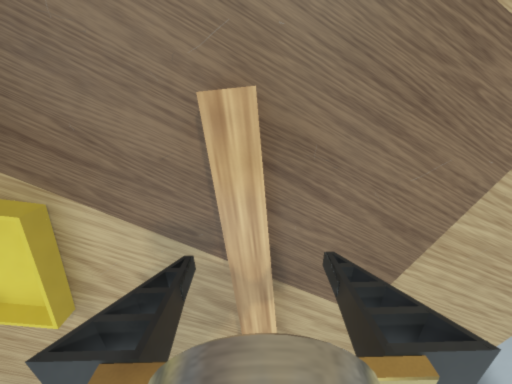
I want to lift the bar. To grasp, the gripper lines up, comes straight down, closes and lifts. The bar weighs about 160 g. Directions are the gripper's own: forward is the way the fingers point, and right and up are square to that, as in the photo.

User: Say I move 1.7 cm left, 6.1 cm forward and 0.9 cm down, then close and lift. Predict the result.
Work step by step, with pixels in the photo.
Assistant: Open fingertips: (194, 218) and (279, 216)
Their height above the table: 1.2 cm
Way in: clear.
The fingers overlap it by 1.4 cm from their tips.
Width at the pads: 3.5 cm
Once gripped, the pads press on it about 5° from head-on.
Weight: about 160 g
Center of mass: (250, 257), 4.2 cm horizontally from the middle of where it's gripped
The pads can hold that.
Answer: It's held firmly, and lifts cleanly.
